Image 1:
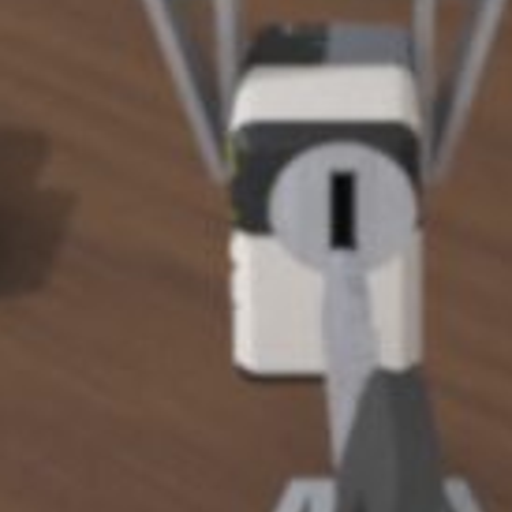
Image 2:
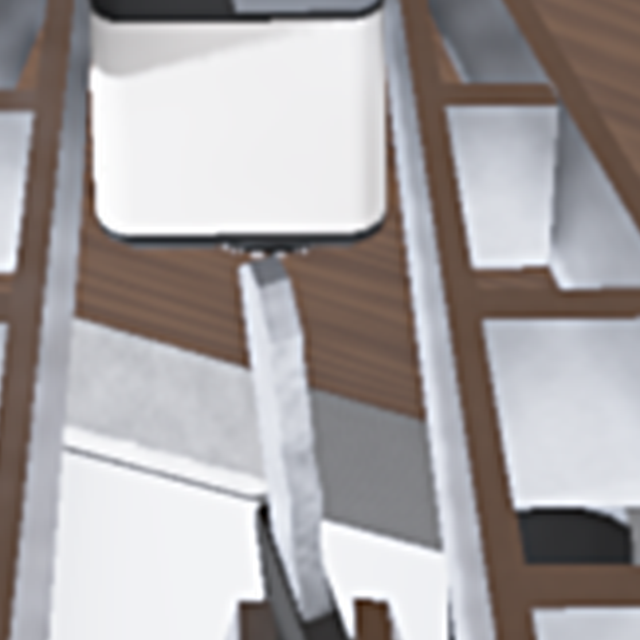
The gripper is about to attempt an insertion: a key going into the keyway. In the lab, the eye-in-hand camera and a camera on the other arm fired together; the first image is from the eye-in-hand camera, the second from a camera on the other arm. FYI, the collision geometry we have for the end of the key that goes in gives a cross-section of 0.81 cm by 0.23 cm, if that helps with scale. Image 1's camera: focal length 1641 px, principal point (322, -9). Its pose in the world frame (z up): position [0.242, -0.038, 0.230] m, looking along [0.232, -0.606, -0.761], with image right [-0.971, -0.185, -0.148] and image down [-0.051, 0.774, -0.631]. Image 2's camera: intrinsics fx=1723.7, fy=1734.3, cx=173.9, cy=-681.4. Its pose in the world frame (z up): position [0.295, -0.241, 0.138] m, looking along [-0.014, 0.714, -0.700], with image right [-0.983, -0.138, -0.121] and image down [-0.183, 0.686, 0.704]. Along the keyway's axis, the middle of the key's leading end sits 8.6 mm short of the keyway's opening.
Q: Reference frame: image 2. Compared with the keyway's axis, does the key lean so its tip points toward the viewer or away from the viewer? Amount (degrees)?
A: 3° toward
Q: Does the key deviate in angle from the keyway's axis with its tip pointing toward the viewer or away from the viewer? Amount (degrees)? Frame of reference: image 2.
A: 3° toward
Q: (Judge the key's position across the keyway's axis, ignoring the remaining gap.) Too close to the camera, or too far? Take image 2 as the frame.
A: Too far.
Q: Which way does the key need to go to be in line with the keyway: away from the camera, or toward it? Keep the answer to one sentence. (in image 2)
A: It needs to go toward the camera.
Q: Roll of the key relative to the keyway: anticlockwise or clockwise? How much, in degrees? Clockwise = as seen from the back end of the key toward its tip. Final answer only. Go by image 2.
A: 16° clockwise
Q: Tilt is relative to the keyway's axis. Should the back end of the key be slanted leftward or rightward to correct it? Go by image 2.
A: It should be slanted leftward.
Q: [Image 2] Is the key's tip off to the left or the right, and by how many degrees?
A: The left, 5°
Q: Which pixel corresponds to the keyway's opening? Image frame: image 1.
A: (343, 210)
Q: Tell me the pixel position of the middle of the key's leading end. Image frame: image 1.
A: (341, 265)
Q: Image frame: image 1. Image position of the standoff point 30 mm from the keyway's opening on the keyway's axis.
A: (337, 376)
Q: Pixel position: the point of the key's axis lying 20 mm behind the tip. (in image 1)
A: (358, 390)
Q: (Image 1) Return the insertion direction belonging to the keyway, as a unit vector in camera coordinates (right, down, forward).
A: [0.03, -0.31, 0.95]
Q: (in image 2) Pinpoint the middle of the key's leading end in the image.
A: (267, 271)
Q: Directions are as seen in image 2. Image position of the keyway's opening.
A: (266, 177)
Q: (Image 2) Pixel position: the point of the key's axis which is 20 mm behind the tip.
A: (295, 497)
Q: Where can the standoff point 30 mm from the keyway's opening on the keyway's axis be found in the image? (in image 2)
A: (274, 541)
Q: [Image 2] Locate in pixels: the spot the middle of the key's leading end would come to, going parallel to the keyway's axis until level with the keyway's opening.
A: (265, 163)
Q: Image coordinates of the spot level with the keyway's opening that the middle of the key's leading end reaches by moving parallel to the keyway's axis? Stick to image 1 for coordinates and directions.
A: (342, 223)
